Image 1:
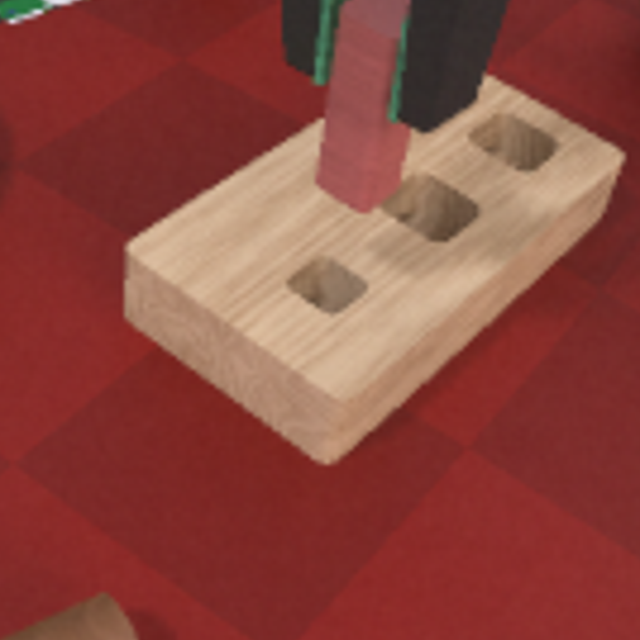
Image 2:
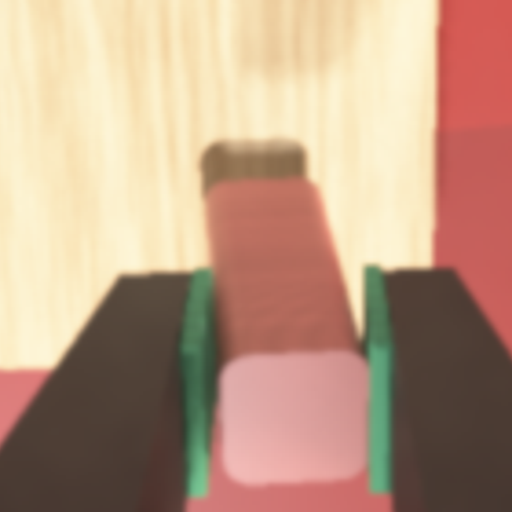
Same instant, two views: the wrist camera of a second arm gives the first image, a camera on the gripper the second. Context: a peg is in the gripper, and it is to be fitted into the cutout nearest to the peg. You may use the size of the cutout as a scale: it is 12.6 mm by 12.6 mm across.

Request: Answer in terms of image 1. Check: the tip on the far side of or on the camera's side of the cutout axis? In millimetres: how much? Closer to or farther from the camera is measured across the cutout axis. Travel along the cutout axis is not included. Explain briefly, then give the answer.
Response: Image 1: tip at (357, 182), cutout at (327, 284)
Image 2: tip at (264, 234), cutout at (255, 191)
Let g be the gap along the axis, d the offset away from image 1's camera, and s the offset to the right in image 1
s ≈ 1.5 mm
In image 1 it looks 18.8 mm out along the axis: 0.73 g + 0.69 d = 18.8
In image 2 it looks 4.5 mm out along the axis: 0.31 g - 0.87 d - 0.39 s = 4.5
Solving: g = 23.4 mm, d = 2.5 mm
Final answer: Far side, 2.5 mm
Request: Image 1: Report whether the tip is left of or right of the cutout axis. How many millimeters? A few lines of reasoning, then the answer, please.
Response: Tip at (357, 182), cutout at (327, 284)
Gap along the axis ≈ 23.5 mm
Pushed straight in, it lands at (337, 277)
Its miss has a component of 8.2 px right
Scale that way ≈ 5.32 px/mm
Offset = 8.2 / 5.32 = 1.5 mm
Final answer: Right, 1.5 mm
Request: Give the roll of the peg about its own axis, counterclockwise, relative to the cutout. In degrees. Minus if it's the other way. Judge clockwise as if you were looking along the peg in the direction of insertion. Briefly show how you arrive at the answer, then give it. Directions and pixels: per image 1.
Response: Across its tip, its midline runs from (331, 166) to (384, 200)
Matched to the cutout, that would run from (331, 166) to (384, 200)
So it's rolled about 0°
Final answer: 0
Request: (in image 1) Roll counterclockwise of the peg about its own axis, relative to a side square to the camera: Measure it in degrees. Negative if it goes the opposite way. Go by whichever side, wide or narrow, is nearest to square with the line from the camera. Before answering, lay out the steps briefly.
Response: Across its tip, its midline runs from (331, 166) to (384, 200)
Square to the camera, that would run from (323, 176) to (391, 189)
So it's rolled about 31° clockwise
Final answer: -31
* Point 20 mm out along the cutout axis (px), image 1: (344, 204)
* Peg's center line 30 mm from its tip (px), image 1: (382, 48)
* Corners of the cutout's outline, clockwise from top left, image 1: (280, 283), (322, 252), (374, 286), (333, 318)
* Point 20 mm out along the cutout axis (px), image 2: (263, 250)
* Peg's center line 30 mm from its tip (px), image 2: (288, 374)
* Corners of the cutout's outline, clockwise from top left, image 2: (198, 140), (309, 136), (310, 240), (203, 244)
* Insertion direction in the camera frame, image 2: [-0.06, -0.39, 0.92]
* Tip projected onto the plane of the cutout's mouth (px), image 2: (255, 166)
